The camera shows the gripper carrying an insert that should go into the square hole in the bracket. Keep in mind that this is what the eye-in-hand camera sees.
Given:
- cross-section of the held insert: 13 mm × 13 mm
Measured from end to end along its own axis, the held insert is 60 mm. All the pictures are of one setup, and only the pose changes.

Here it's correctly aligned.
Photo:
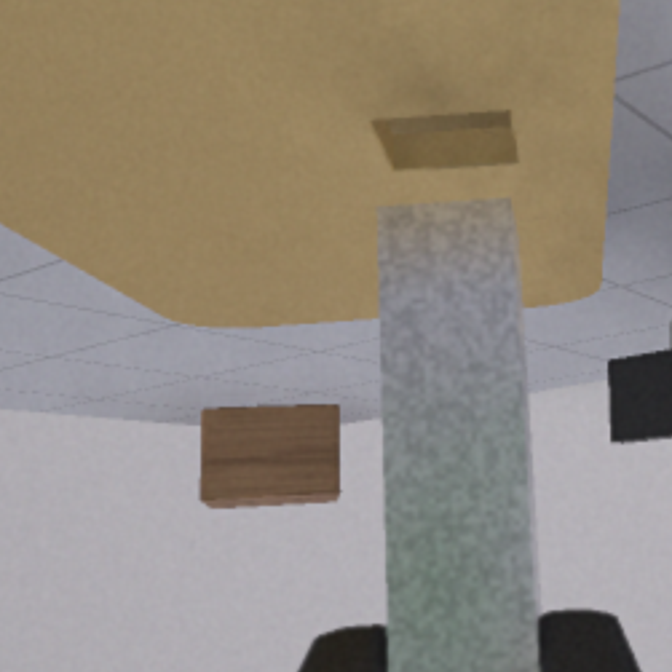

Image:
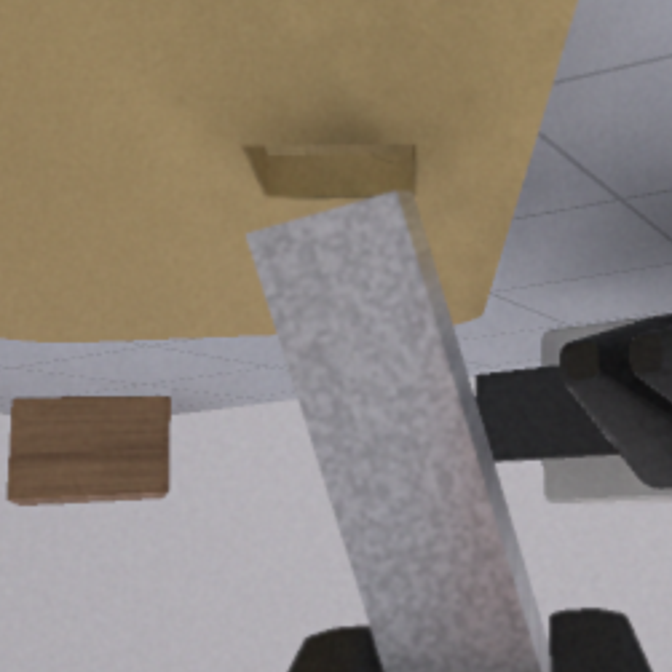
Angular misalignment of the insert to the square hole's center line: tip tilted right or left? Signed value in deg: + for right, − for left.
-16
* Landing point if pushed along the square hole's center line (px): [334, 174]
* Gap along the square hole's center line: 4 mm

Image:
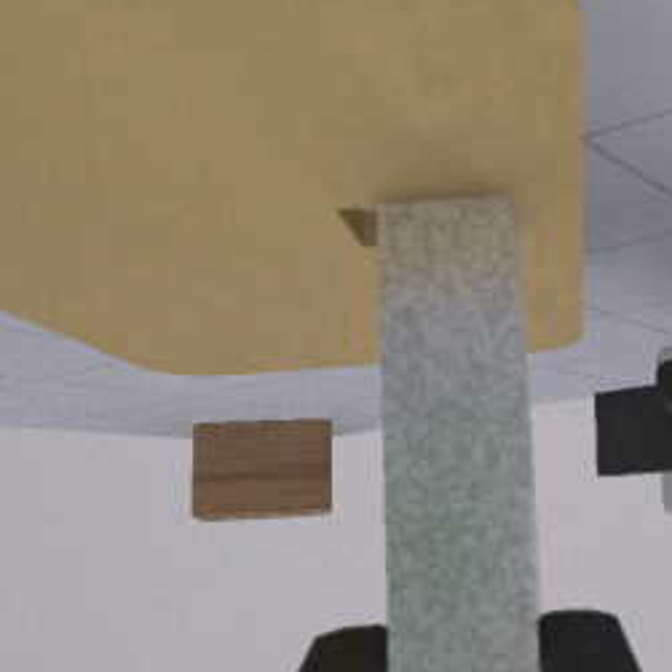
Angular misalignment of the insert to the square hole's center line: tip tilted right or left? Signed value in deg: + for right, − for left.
0
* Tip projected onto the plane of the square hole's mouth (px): [452, 217]
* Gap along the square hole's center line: 0 mm

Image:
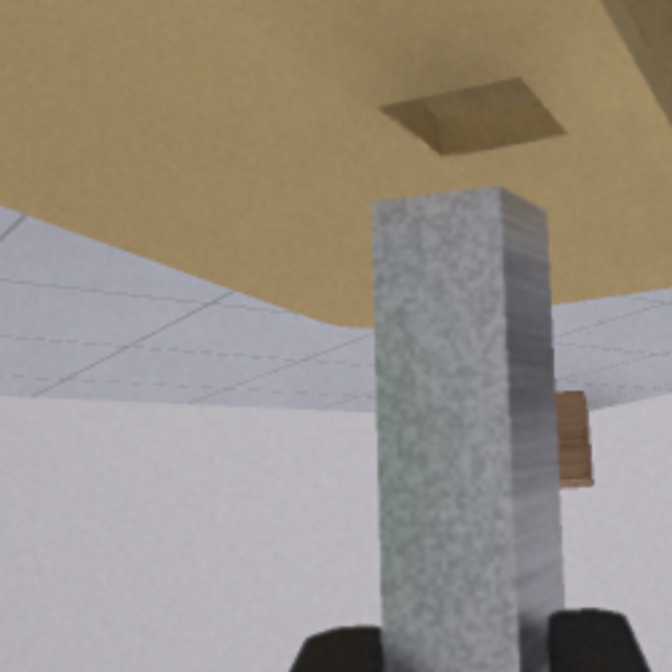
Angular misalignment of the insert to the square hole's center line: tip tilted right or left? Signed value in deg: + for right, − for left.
1
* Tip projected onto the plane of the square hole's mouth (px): [459, 134]
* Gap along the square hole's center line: 8 mm

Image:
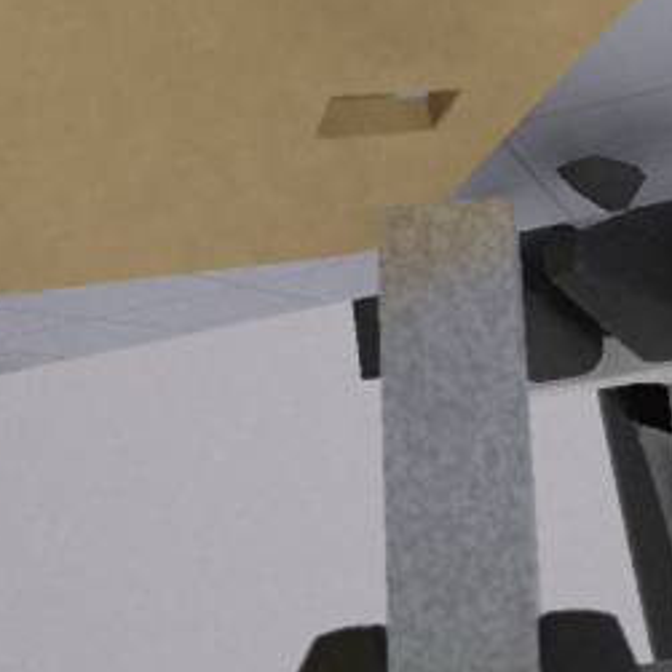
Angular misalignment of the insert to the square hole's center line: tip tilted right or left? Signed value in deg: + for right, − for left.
7
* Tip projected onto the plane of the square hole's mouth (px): [428, 94]
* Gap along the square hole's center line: 14 mm

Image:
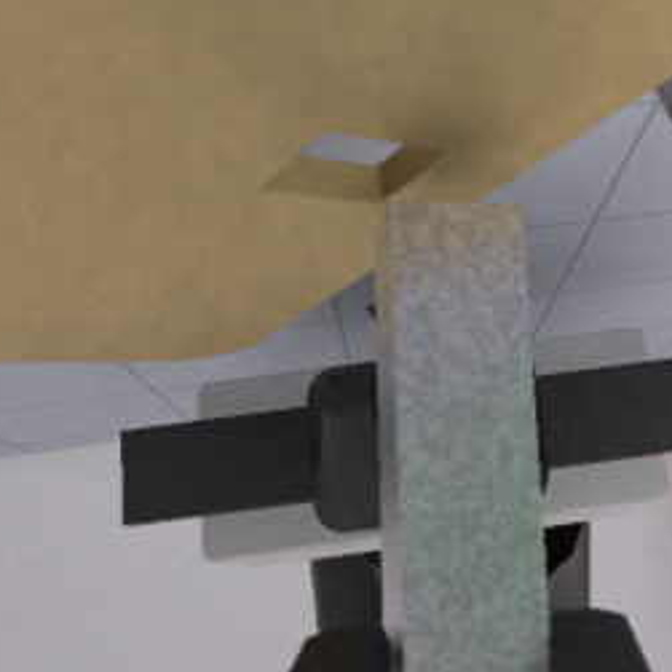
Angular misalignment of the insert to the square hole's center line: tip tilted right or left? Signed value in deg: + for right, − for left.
6
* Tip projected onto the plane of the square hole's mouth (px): [439, 181]
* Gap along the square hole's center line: 5 mm

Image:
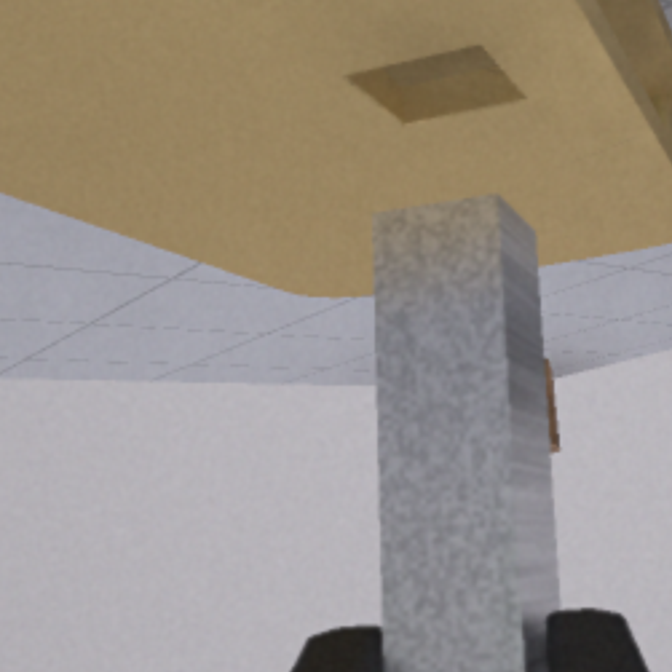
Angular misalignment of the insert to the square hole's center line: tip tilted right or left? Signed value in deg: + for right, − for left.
2
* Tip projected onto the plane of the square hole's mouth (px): [448, 113]
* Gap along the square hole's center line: 12 mm

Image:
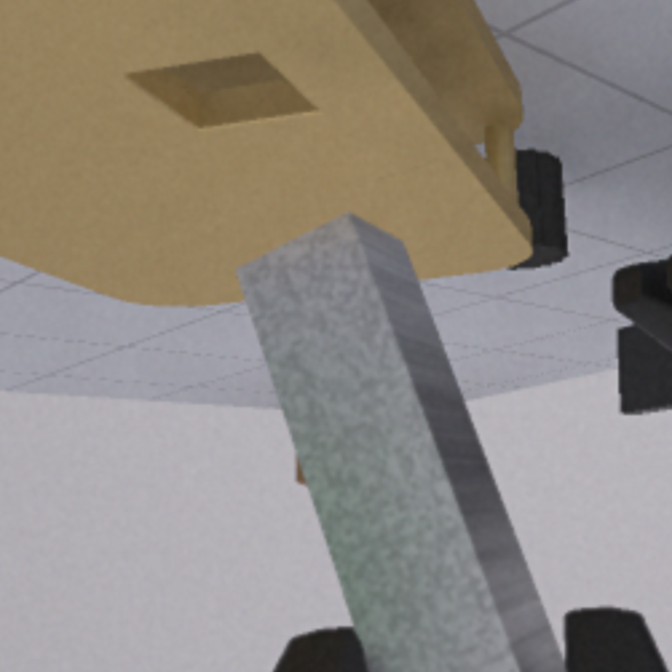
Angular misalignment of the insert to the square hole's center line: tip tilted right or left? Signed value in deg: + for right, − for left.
-17
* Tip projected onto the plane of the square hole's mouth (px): [321, 117]
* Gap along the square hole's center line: 15 mm
